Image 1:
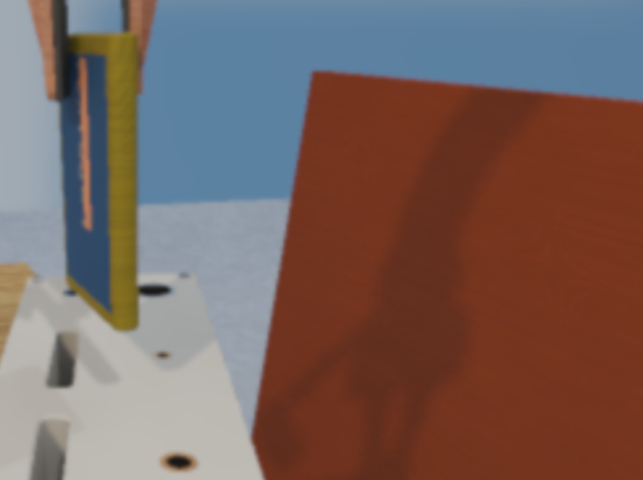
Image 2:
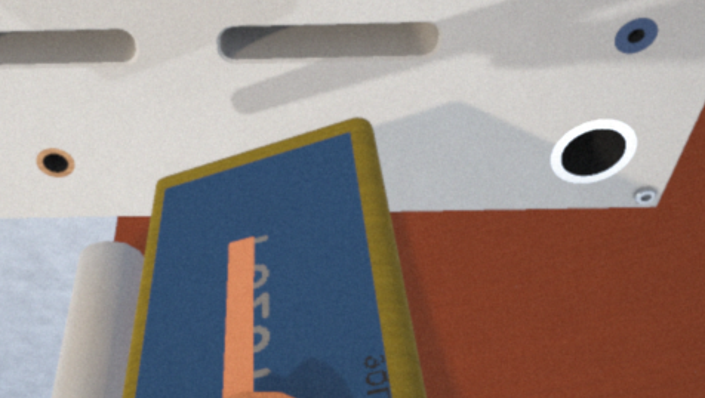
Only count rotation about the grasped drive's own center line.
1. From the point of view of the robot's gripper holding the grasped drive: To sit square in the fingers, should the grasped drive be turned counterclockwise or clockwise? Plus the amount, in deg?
clockwise, 25.4°
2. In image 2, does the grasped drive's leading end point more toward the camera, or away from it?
away
